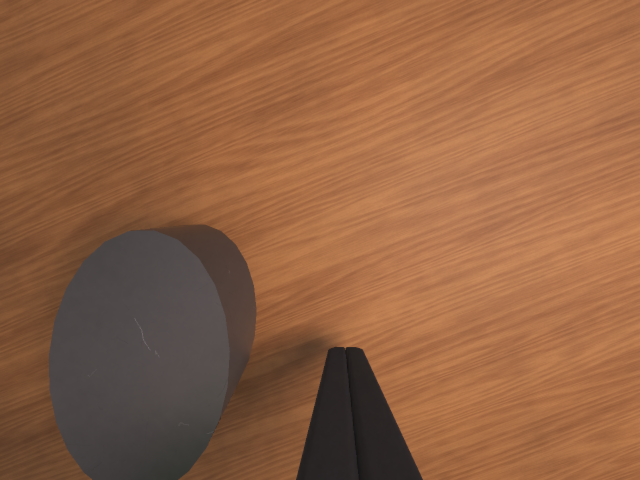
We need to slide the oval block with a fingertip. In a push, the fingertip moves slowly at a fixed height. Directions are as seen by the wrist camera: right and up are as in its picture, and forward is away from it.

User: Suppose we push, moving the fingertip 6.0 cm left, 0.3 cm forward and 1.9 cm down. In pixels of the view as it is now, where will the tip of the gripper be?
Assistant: [211, 394]

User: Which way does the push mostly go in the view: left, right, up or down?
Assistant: left

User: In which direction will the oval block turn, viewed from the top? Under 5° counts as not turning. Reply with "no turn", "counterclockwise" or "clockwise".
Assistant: clockwise

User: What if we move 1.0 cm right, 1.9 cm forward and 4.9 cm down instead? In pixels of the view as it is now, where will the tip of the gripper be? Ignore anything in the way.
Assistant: [361, 433]

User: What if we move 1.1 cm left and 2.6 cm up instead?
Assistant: [320, 294]

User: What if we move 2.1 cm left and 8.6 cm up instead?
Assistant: [296, 157]
